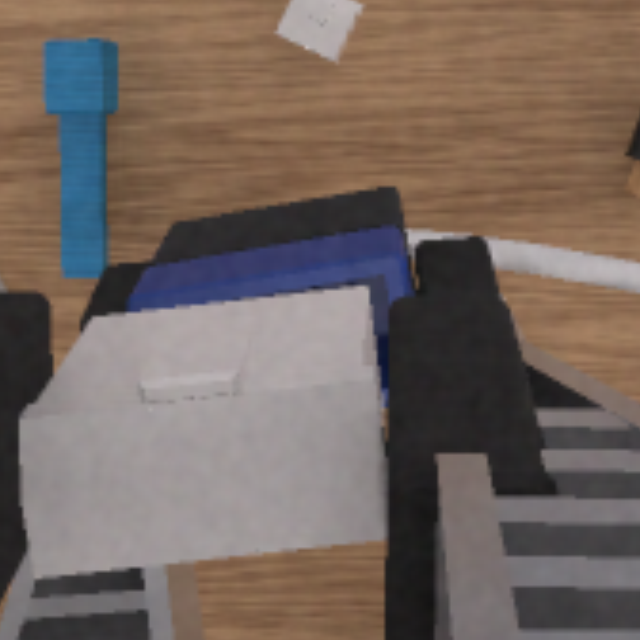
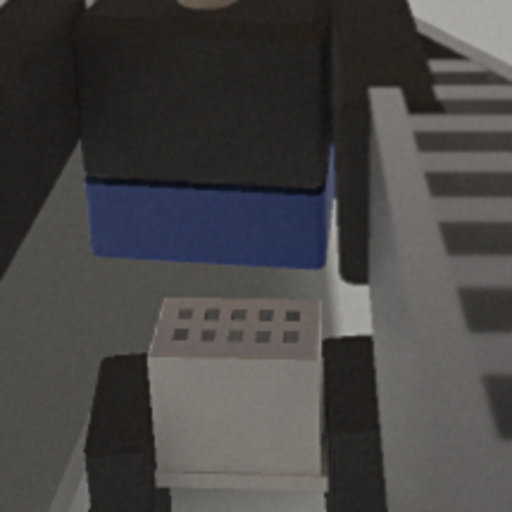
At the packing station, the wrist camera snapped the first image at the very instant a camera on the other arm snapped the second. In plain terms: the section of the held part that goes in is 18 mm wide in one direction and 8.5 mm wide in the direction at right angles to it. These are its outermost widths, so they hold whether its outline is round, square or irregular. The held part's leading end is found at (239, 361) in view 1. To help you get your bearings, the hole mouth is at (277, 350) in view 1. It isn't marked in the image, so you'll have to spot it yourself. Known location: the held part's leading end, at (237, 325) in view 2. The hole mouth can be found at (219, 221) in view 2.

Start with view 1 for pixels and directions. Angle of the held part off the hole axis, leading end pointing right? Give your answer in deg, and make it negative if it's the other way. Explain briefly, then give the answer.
Leading end at (239, 361)
10 mm back along its center line: (220, 422)
If it were straight, that would be at (222, 422)
The difference has a component of 1.6 px left
At about 17.17 px/mm, that's 1.6 / 17.17 = 0.1 mm
Its rear end leans asin(0.1 / 10) = 1° that way, so its leading end points right
So: 1
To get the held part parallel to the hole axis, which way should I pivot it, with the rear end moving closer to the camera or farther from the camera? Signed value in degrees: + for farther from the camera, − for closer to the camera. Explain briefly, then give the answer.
If it were straight, the held part would be seen about 21° from end-on
It's seen about 21° from end-on
Its rear end leans 21 - 21 = 0°
So: 0
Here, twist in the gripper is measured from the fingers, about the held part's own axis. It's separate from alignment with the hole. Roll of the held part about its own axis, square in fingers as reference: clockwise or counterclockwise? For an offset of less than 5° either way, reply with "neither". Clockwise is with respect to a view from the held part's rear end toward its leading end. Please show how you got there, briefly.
Across its leading end, its midline runs from (103, 377) to (376, 346)
Square in the fingers, that would run from (101, 360) to (377, 363)
So it's rolled about 8° counterclockwise
So: counterclockwise
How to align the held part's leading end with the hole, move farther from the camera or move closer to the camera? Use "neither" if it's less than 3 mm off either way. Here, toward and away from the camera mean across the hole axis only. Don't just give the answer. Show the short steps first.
View 1: leading end at (239, 361), hole at (277, 350)
View 2: leading end at (237, 325), hole at (219, 221)
Let g be the gap along the axis, d the offset away from view 1's camera, and s the offset to the right in view 1
s ≈ -2.4 mm
In view 1 it looks 1.2 mm out along the axis: 0.34 g + 0.94 d + 0.03 s = 1.2
In view 2 it looks 10.7 mm out along the axis: 0.8 g + 0.6 d + 0.11 s = 10.7
Solving: g = 17.4 mm, d = -4.9 mm
So: farther
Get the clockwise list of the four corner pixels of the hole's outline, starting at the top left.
(148, 314), (384, 274), (404, 385), (171, 424)
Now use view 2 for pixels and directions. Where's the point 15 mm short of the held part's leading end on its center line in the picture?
(243, 433)
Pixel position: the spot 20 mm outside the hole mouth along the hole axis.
(226, 385)
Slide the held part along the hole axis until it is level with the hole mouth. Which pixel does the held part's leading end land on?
(231, 186)
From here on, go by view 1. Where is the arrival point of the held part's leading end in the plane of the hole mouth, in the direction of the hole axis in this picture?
(261, 282)
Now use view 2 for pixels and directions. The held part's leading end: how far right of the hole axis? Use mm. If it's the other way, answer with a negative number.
1.4
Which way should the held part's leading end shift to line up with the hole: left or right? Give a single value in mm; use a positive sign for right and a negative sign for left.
-1.4
